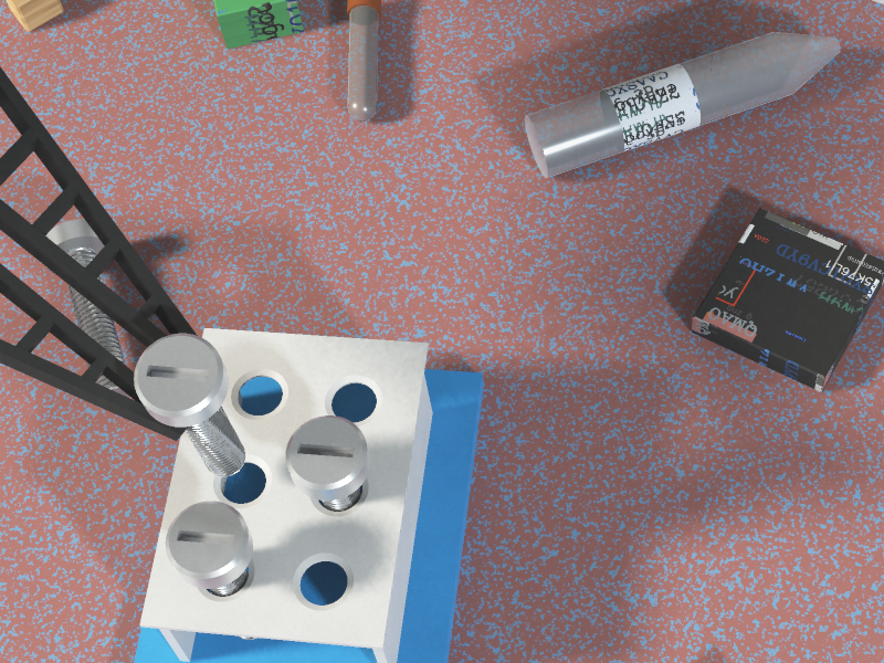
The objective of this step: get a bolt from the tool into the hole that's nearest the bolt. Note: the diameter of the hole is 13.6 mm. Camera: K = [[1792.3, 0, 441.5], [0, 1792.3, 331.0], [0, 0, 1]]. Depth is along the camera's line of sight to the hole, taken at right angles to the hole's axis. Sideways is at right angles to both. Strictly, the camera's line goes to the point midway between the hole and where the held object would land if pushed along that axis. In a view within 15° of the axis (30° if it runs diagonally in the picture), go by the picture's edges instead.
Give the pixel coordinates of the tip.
x=225, y=457

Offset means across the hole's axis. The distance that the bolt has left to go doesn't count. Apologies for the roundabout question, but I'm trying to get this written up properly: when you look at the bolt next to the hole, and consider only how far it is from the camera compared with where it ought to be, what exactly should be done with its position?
Move it closer to the camera

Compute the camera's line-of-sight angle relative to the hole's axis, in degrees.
27 degrees

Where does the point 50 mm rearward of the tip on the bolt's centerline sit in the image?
x=190, y=395

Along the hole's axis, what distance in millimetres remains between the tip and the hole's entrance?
12.6 mm

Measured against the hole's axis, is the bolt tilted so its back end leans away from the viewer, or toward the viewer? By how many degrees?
Toward, 6 degrees

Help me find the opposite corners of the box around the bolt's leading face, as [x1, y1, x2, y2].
[205, 438, 245, 477]

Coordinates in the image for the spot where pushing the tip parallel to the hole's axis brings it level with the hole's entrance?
x=234, y=476

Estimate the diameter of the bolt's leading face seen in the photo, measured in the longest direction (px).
41 px

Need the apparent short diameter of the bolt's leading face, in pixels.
37 px

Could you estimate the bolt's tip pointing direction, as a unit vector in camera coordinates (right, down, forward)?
[0.07, 0.39, 0.92]

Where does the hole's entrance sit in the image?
x=242, y=481
